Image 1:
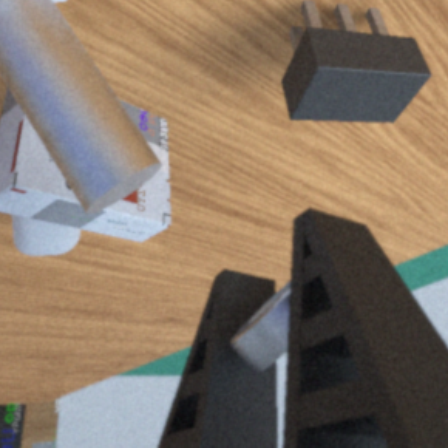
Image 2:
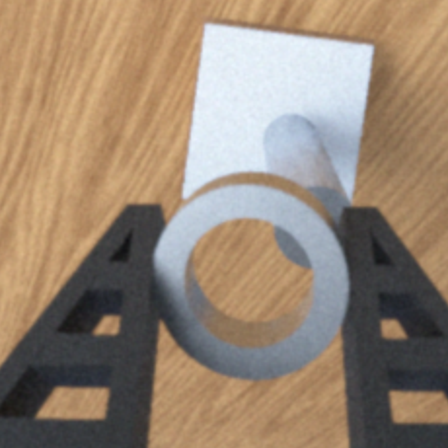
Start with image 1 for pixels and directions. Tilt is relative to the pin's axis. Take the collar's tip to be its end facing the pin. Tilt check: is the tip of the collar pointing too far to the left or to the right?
left
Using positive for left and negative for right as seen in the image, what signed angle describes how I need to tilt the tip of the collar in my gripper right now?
-4°
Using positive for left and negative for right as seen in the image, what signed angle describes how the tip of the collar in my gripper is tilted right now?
4°
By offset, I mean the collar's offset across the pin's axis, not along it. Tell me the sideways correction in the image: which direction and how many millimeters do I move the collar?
Left, 13 mm
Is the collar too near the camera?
Yes
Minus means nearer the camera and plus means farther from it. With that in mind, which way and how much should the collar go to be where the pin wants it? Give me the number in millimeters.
+6 mm
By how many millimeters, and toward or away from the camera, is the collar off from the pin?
6 mm toward the camera.
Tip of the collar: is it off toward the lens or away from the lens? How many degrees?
Away from the lens, 6°
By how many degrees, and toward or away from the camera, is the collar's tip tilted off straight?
6 degrees, away from the camera.
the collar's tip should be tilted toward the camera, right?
yes
